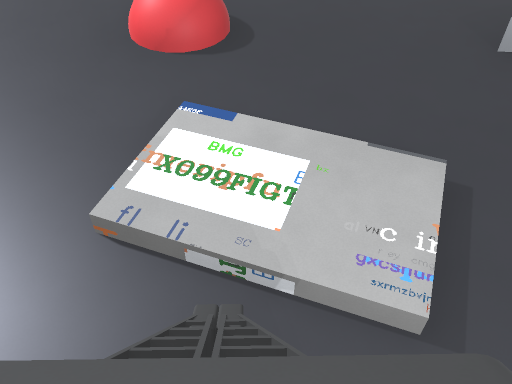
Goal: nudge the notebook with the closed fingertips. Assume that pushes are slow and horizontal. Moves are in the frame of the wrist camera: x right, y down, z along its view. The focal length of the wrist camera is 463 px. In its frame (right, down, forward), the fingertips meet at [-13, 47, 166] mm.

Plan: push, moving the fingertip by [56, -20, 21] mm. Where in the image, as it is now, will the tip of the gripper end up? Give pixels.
[361, 257]

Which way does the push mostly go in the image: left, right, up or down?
right

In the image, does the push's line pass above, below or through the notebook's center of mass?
Below it

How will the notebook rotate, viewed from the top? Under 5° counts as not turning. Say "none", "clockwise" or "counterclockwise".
counterclockwise

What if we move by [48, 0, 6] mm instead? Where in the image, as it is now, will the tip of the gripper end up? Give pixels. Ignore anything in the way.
[349, 317]

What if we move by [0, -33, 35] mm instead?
[225, 222]

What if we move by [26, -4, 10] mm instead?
[289, 304]

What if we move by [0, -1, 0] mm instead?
[219, 320]

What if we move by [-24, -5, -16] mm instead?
[141, 319]
